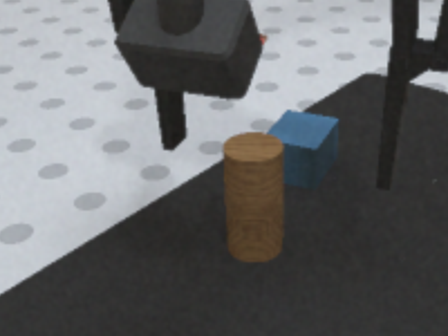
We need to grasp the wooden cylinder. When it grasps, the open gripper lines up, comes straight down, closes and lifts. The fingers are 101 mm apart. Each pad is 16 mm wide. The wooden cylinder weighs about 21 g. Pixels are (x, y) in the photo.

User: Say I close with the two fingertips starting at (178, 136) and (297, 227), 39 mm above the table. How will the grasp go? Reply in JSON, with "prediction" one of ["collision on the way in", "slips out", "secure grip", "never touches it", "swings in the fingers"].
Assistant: {"prediction": "secure grip"}
